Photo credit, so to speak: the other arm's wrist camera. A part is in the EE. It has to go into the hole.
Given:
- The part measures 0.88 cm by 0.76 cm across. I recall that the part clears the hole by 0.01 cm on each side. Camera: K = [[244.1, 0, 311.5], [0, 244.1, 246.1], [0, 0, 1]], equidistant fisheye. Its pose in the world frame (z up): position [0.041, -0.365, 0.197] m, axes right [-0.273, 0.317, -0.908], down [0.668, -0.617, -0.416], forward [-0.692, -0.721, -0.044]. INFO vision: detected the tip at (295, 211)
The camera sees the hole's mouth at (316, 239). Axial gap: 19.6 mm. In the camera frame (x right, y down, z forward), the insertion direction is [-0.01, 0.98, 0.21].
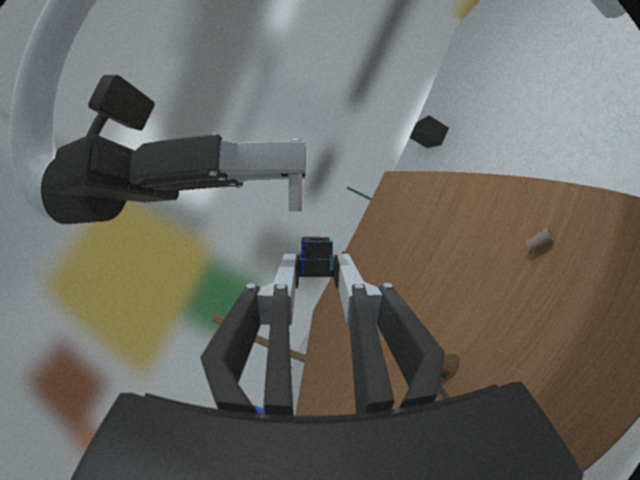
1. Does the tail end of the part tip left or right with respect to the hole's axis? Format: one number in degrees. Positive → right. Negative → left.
0
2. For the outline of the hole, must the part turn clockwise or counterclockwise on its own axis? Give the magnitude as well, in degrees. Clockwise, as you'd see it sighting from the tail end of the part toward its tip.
Hard to tell from this view: somewhere between 27° clockwise and 8° counterclockwise. I'd look again from closer, or from another side.
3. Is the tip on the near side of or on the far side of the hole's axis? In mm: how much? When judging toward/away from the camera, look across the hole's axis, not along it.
Can't tell exactly from this view: probably between 17.0 mm to the near side and 1.0 mm to the near side. I'd look again from closer, or from another side.
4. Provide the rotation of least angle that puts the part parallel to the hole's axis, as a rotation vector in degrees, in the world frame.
[-1, 1, -2]
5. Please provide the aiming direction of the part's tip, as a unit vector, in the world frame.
[0.54, -0.73, -0.41]
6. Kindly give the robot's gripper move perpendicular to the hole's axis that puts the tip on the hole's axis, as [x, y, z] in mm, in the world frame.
[-9.6, 0.5, -12.7]
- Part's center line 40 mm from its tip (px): (295, 151)
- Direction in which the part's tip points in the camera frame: [-0.01, 0.99, 0.17]
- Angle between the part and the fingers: 90°
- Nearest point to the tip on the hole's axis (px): (316, 210)
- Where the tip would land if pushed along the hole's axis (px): (295, 241)
